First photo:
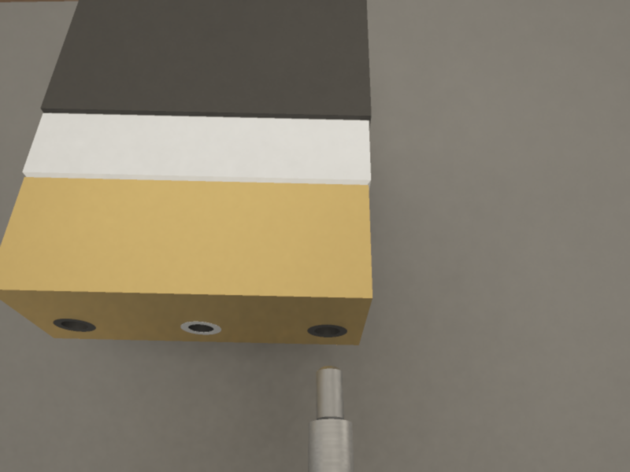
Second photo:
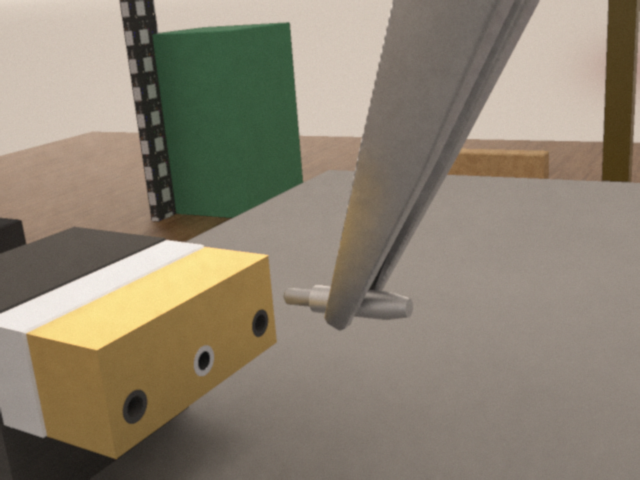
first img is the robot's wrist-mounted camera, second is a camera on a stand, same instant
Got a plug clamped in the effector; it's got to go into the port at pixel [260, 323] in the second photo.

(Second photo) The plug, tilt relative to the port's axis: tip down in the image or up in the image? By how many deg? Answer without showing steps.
down, 2.9 degrees
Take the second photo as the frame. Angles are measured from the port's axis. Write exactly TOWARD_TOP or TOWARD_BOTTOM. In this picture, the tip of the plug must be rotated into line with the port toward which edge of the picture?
TOWARD_TOP
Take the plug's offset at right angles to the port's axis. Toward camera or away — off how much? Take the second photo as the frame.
5.1 mm toward the camera.
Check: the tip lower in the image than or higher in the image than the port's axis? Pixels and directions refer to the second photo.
higher
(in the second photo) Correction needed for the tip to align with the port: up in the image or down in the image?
down
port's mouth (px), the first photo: (327, 331)
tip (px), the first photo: (329, 368)
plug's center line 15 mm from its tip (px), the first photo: (330, 445)
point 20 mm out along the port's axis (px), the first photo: (326, 418)
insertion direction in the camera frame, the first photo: [0.02, -0.88, 0.48]
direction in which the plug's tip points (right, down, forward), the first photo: [0.00, -0.86, 0.52]
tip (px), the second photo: (286, 295)
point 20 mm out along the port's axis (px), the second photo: (310, 332)
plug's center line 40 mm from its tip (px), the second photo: (398, 306)
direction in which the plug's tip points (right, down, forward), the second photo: [-0.86, -0.05, 0.50]
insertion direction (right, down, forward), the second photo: [-0.86, -0.10, 0.51]
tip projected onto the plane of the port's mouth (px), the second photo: (257, 291)
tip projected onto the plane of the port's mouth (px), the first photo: (329, 314)
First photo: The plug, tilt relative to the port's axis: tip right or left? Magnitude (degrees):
left, 1.4 degrees
